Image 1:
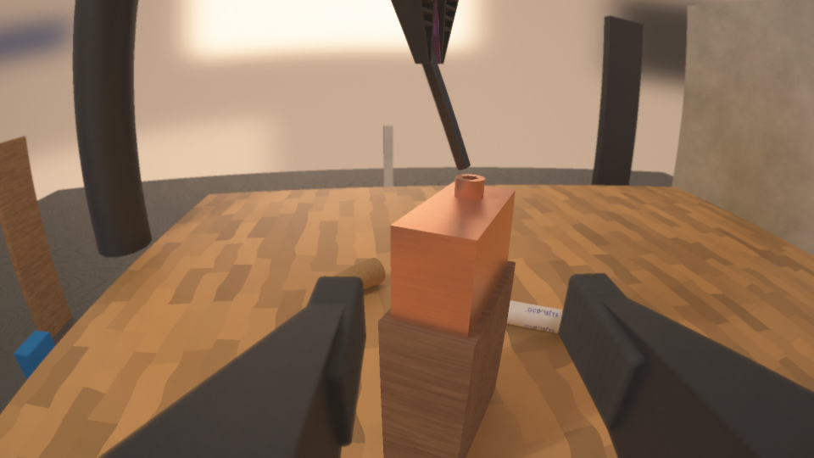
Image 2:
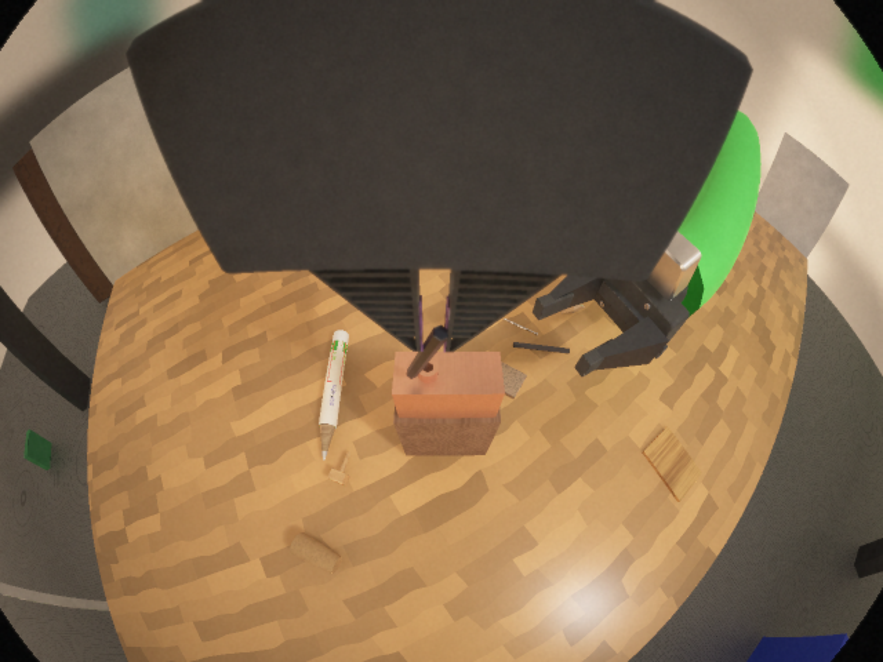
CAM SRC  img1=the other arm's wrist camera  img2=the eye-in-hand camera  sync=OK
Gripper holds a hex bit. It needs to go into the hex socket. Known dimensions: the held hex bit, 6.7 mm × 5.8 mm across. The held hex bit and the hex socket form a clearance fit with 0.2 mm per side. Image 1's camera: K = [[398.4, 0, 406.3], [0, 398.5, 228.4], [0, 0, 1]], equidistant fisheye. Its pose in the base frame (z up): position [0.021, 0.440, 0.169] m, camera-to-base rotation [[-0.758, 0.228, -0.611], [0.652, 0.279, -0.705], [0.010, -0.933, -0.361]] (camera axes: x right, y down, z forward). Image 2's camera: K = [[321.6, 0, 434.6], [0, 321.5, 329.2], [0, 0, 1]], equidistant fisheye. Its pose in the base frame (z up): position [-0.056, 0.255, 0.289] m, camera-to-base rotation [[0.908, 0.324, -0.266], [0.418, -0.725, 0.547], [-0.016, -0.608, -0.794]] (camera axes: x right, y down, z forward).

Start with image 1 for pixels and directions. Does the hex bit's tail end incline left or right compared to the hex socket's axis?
Left

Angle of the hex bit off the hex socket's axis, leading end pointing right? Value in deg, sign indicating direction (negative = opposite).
19

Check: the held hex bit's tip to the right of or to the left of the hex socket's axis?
Left

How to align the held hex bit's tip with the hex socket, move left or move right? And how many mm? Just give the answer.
3 mm right

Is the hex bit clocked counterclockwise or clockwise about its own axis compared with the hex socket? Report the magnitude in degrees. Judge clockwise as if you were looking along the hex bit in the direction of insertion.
Unclear from this view: probably between 6° clockwise and 22° counterclockwise. I'd look again from closer, or from another side.

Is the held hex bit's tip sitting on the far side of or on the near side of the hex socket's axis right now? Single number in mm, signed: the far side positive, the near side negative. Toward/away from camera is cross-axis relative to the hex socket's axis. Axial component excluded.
10

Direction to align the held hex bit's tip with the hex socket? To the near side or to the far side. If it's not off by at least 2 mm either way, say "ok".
Near side

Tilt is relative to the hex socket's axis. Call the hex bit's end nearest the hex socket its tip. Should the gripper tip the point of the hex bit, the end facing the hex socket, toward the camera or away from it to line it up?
Toward the camera
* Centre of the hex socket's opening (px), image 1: [470, 177]
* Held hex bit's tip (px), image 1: [463, 167]
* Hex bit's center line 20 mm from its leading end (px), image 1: [450, 124]
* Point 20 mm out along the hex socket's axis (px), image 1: [472, 129]
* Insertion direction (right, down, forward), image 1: [-0.01, 0.93, 0.36]
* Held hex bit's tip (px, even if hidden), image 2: [411, 373]
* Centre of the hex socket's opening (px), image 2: [427, 367]
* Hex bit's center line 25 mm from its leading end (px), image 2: [420, 361]
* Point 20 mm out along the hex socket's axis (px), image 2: [426, 347]
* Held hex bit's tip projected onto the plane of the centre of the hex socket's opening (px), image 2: [411, 375]
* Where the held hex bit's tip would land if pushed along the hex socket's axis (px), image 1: [463, 171]
